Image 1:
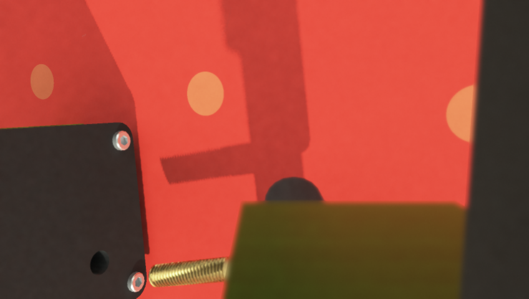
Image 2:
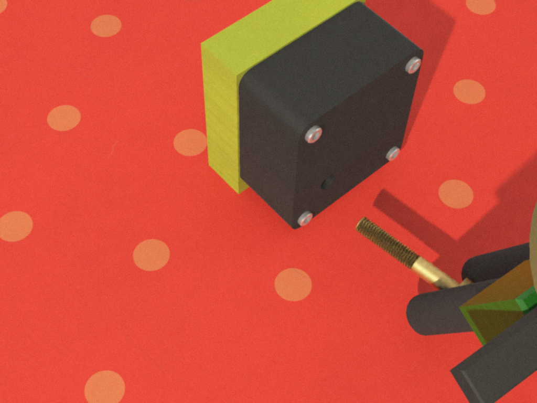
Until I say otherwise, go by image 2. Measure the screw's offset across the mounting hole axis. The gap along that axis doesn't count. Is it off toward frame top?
No

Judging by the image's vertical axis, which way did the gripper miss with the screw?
Down

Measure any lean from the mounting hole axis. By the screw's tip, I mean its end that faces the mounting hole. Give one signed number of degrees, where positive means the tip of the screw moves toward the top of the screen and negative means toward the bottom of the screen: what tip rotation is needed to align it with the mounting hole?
7

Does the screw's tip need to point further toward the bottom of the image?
No

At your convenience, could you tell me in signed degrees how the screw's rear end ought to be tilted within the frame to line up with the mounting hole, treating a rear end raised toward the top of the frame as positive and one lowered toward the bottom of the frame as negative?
-7°

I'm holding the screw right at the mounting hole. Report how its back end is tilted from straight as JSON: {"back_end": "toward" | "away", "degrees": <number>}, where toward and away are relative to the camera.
{"back_end": "away", "degrees": 7}

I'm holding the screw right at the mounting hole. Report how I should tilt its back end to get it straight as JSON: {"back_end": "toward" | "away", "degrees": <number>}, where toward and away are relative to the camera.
{"back_end": "toward", "degrees": 7}
